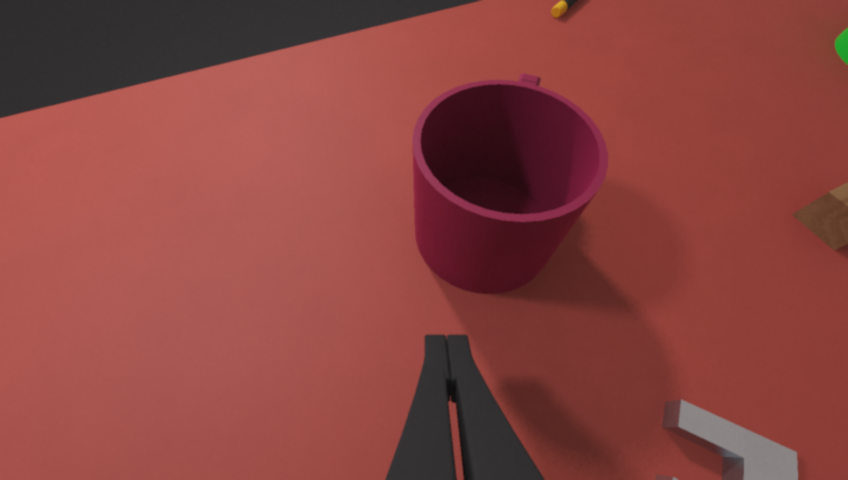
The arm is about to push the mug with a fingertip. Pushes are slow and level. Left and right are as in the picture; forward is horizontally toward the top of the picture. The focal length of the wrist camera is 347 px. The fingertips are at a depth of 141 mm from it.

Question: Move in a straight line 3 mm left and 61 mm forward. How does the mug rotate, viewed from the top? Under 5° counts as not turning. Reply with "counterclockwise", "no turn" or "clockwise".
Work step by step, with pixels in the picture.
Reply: The push goes from [445, 345] to [436, 219].
In the picture, it goes mostly up.
The center of mass is at [493, 193]. Projected to the push's height, it's at [497, 179].
The push's line passes left of the center of mass.
Pushing up, left of the center of mass, turns it clockwise.
Answer: clockwise
